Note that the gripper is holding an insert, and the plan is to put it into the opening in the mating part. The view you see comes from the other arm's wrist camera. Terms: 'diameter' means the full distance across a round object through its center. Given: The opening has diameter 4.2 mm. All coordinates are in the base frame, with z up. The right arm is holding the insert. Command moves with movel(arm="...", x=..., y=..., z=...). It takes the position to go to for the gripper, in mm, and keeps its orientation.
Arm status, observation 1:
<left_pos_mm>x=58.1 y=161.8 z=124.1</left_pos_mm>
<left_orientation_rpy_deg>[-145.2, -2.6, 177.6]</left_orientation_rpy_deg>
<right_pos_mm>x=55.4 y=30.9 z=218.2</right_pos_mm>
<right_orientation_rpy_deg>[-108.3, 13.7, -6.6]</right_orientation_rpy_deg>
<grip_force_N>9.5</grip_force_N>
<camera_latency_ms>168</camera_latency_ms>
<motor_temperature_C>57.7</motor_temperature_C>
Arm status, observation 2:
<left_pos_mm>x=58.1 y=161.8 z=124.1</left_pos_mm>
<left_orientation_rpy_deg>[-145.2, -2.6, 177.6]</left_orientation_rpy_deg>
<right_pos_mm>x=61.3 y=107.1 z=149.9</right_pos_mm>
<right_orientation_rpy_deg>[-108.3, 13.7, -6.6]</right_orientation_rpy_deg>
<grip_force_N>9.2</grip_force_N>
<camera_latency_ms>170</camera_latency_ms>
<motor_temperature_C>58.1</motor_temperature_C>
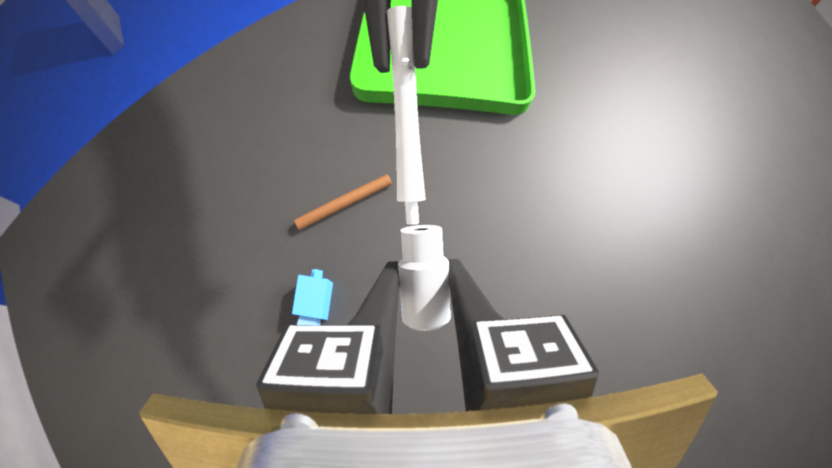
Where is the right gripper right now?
x=61.3 y=107.1 z=149.9
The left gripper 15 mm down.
movel(arm="left", x=58.1, y=161.8, z=109.1)
